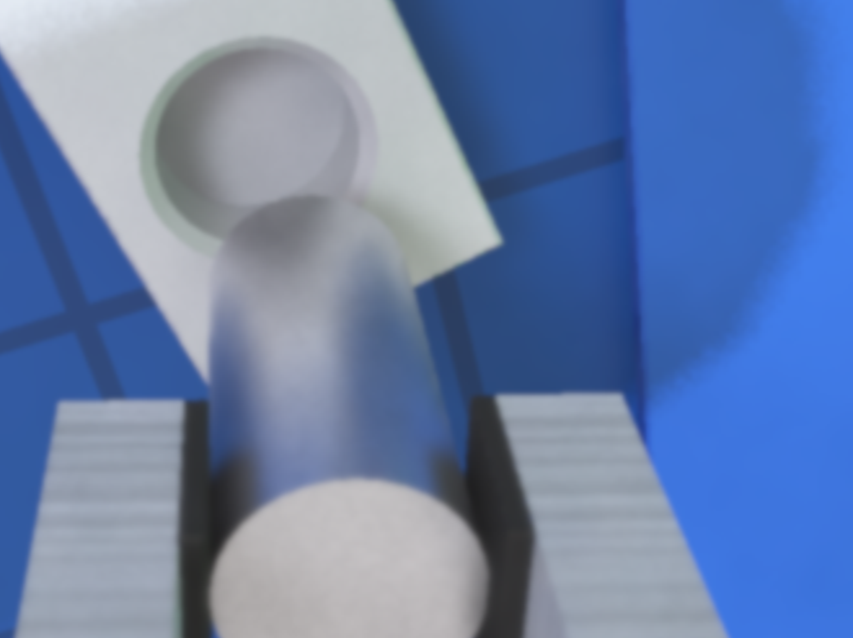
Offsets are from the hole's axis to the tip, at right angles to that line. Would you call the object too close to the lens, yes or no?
No
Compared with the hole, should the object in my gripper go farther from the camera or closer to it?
It should go closer to the camera.
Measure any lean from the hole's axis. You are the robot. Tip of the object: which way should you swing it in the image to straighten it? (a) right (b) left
b
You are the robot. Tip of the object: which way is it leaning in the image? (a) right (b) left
a
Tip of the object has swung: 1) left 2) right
2
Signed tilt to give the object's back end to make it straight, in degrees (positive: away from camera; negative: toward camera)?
+2°
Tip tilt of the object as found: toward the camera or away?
As found, the tip is tilted 2° away from the camera.
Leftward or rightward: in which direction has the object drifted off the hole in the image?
Rightward
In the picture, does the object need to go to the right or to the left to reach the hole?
It needs to go to the left.
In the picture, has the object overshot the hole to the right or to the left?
It has overshot to the right.
